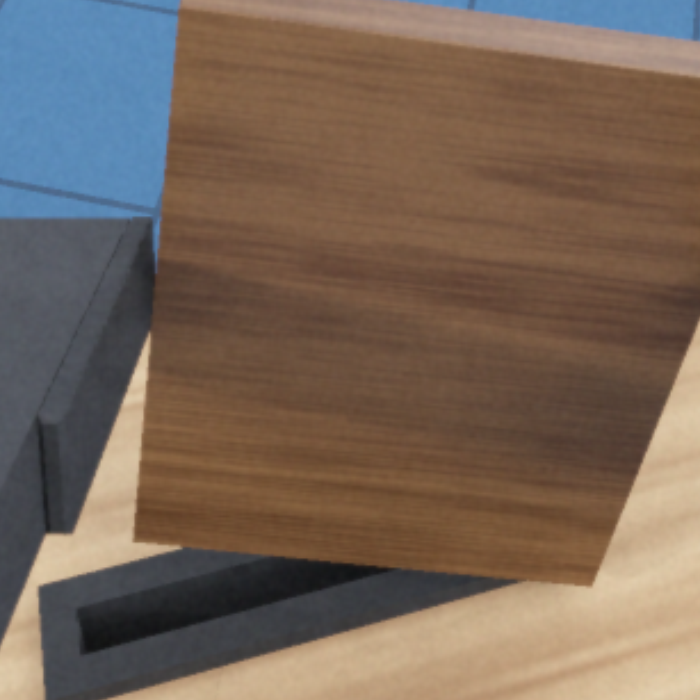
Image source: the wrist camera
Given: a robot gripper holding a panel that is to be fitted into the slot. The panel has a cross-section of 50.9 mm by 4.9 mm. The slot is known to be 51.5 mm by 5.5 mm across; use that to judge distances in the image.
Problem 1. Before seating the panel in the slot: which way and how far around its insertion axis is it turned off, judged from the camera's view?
clockwise 17°
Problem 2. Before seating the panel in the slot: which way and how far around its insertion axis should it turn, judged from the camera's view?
counterclockwise 17°
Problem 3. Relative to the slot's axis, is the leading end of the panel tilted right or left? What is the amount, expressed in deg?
left, 9°
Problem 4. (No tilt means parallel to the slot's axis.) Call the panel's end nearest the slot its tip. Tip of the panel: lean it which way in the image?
Right
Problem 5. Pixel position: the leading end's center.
x=366, y=545
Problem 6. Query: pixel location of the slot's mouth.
x=310, y=569
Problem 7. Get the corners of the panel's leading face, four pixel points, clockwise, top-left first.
x=140, y=502, x=587, y=547, x=591, y=588, x=132, y=543
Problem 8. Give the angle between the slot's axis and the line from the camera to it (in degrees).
32°
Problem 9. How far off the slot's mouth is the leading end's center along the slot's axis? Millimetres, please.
4.3 mm
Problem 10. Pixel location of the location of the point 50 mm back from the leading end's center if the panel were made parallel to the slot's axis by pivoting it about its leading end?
x=355, y=223
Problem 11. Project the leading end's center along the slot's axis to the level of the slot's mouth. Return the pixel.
x=367, y=567
